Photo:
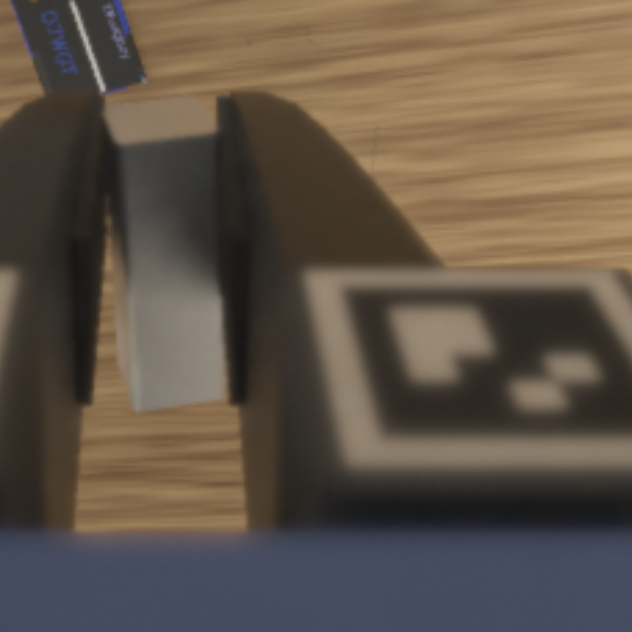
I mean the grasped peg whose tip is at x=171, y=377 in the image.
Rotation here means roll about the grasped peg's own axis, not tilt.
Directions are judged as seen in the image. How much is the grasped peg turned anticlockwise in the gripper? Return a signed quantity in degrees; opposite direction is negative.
+12
